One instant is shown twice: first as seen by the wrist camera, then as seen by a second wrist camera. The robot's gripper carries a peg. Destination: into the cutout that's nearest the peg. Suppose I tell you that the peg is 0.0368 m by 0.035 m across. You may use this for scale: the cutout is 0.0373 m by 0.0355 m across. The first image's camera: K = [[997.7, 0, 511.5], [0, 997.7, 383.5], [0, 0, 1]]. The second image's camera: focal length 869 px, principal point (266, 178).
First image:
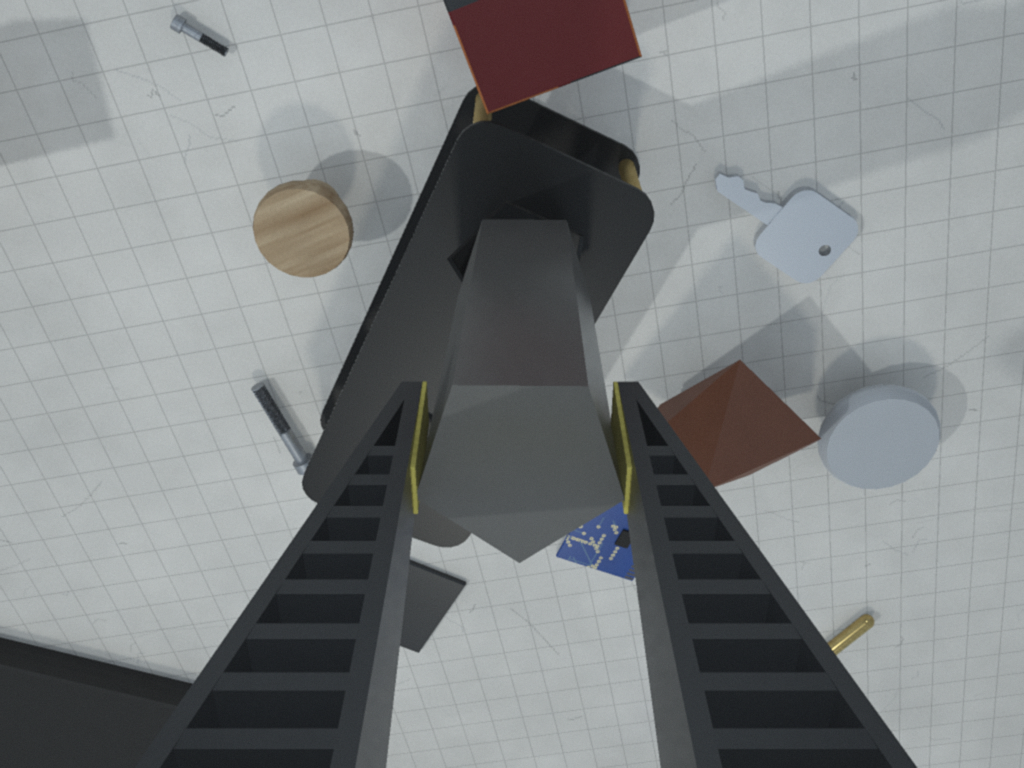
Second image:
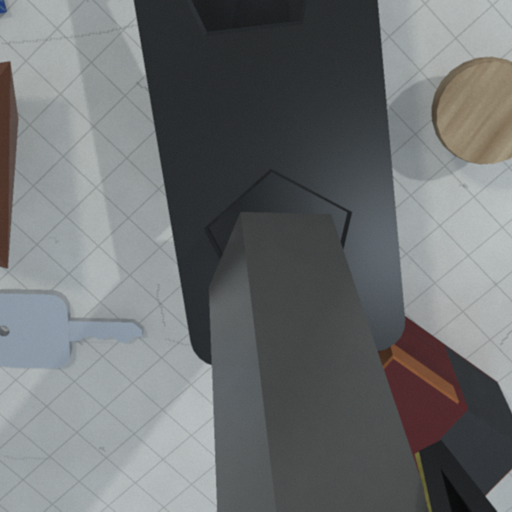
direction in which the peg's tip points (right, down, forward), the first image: [0.02, -0.40, 0.92]
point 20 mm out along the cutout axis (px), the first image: (519, 299)
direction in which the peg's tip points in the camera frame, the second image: [-0.08, -0.40, 0.91]

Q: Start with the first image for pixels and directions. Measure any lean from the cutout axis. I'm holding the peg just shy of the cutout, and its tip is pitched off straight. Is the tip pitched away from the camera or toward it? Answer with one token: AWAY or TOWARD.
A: AWAY
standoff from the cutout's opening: 10 mm
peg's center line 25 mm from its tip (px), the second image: (292, 321)
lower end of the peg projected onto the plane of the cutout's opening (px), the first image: (523, 259)
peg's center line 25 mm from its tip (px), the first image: (523, 304)
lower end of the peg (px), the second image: (281, 268)

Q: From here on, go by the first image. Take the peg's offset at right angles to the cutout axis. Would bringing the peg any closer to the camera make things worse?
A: Yes

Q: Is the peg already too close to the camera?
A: Yes
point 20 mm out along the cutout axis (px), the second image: (280, 272)
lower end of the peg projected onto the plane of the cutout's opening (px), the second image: (281, 252)

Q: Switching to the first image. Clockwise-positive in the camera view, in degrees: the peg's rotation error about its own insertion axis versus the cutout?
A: -26°

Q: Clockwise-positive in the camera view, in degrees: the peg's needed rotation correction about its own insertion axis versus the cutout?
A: 26°
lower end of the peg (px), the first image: (524, 275)

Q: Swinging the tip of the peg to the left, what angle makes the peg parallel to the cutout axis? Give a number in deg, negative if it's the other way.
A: 1
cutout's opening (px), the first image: (519, 267)
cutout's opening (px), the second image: (280, 243)

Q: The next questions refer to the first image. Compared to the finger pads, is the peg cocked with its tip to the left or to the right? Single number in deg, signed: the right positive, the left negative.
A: 1

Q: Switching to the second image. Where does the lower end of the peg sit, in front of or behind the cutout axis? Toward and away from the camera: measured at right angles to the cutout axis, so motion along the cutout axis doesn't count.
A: behind

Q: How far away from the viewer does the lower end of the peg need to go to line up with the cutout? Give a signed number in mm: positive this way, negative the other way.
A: -3
